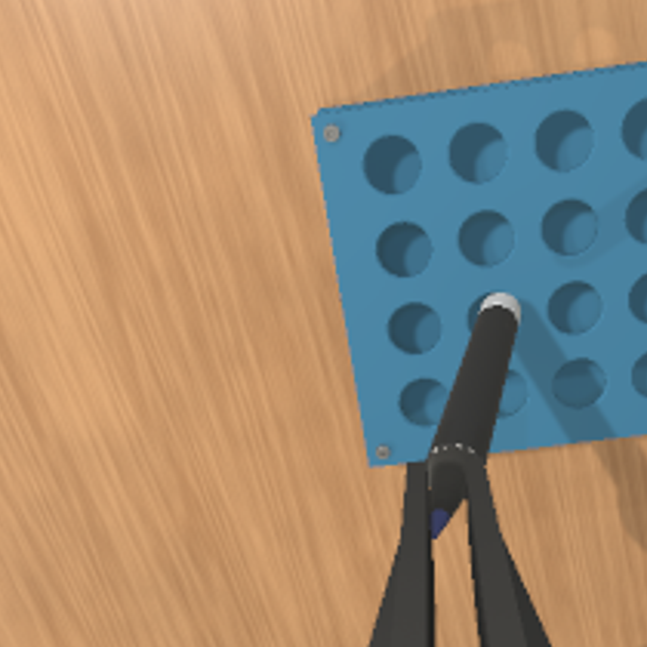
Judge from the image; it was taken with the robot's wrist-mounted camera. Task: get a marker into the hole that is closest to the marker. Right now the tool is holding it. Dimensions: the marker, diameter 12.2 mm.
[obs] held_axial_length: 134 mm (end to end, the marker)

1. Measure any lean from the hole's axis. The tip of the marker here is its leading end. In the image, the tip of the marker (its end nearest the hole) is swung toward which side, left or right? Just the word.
right
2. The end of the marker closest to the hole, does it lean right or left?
It leans right.
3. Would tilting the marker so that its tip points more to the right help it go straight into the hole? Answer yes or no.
no
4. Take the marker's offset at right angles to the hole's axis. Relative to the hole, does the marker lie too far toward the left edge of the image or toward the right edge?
It lies too far toward the right edge.
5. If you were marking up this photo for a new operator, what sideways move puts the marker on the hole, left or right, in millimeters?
Left, 2.4 mm
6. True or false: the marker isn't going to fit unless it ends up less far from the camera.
False
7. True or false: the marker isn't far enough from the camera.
True
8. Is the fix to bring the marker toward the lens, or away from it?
Away from the lens, 6.2 mm.
